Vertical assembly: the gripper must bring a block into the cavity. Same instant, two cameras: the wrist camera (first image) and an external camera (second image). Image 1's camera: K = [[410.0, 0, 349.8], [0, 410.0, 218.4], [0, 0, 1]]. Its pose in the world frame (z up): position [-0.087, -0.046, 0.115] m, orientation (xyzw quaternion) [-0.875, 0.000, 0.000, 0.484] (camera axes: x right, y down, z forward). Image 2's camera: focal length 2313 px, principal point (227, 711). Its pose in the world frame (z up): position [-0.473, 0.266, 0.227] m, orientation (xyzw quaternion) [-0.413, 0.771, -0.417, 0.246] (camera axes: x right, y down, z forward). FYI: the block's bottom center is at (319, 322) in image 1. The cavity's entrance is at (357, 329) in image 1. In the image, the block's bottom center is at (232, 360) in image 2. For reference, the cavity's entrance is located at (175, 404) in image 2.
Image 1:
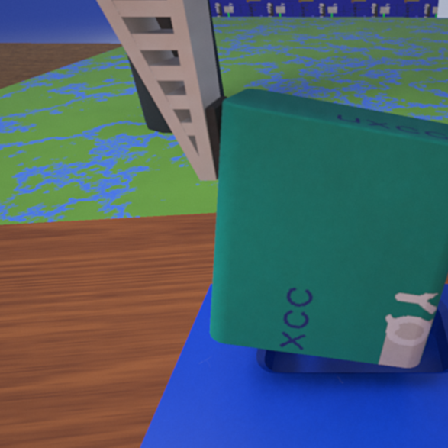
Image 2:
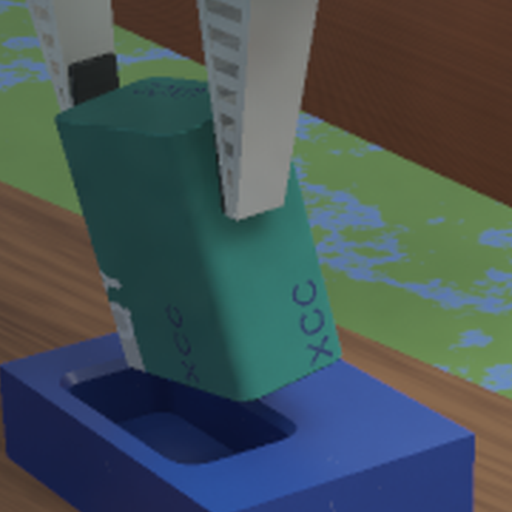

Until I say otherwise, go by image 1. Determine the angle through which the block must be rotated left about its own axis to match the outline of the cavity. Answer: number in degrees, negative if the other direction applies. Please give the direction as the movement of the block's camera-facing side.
0
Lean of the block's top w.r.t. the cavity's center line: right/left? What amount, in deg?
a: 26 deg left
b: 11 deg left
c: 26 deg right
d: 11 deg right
d
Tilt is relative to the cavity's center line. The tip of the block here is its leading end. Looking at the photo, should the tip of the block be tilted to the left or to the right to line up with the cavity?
To the right.
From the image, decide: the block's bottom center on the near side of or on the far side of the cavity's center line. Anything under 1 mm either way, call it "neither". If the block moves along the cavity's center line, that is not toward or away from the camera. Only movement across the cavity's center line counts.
near side
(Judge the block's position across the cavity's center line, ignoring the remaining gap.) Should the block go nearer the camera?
No
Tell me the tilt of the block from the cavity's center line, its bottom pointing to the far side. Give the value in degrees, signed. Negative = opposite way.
-8
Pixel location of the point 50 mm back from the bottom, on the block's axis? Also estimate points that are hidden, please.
(353, 137)
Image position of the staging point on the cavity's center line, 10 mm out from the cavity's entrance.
(358, 305)
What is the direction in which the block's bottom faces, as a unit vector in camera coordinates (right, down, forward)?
[-0.18, 0.90, 0.39]
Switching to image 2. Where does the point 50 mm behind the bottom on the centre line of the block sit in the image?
(167, 127)
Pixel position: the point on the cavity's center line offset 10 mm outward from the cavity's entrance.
(172, 360)
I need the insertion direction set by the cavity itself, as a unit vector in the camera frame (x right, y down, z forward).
[0.04, 0.85, 0.53]
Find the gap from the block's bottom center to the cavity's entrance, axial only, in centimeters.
1.14 cm
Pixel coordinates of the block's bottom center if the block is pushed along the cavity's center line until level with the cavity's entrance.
(234, 411)
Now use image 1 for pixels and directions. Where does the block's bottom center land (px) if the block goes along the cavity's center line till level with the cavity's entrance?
(320, 352)
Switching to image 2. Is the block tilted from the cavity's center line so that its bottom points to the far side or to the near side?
near side
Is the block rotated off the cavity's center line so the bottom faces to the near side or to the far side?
near side
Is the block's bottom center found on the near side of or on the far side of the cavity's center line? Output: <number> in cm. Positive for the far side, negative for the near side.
-0.48
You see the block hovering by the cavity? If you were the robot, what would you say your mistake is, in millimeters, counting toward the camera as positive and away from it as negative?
+4.8 mm
